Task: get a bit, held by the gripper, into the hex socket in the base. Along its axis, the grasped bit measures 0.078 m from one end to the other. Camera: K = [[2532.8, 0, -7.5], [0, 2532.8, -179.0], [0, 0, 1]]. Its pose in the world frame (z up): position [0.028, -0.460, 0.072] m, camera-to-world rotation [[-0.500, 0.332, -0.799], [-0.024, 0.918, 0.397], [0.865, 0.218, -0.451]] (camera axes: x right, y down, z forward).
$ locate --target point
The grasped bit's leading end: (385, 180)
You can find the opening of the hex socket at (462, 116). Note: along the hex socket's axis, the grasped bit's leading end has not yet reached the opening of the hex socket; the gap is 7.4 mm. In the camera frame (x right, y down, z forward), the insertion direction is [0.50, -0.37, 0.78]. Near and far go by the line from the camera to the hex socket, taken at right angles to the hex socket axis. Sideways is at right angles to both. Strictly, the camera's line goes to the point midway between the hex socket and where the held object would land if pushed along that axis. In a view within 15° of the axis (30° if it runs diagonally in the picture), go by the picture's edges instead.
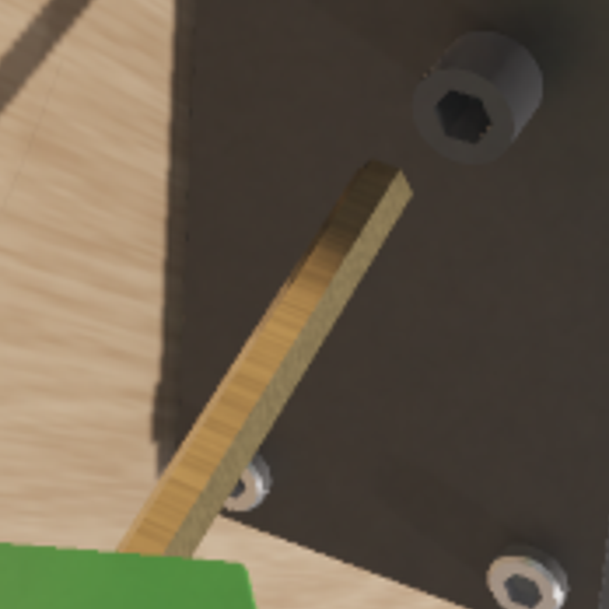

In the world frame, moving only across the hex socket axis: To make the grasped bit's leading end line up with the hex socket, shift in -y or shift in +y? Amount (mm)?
-y, 1.8 mm
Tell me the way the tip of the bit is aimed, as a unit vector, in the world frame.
[-0.97, -0.23, 0.00]
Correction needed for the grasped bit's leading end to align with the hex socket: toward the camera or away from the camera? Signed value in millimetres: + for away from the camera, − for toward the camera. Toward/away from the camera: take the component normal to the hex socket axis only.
-2.8
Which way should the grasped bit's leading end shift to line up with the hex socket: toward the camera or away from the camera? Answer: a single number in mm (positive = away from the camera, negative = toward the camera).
-2.8
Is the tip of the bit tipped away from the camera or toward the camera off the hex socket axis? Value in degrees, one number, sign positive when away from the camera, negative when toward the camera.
-9.5
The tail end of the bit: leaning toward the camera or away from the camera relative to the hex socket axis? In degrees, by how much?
away, 9.5°
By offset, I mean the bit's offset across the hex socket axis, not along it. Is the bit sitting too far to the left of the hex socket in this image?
Yes
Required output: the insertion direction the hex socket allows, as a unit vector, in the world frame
[-1.00, -0.04, 0.00]
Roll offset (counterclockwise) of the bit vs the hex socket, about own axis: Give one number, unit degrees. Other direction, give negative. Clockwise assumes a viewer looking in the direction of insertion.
-5.2
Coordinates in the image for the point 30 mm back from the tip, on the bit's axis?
(189, 495)
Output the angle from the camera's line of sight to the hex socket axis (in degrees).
35.7°
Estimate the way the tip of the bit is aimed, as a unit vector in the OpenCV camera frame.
[0.50, -0.53, 0.69]
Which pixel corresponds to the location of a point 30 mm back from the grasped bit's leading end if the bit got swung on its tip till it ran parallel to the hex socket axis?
(190, 427)
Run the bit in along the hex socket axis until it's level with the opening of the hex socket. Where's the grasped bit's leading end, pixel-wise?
(425, 129)
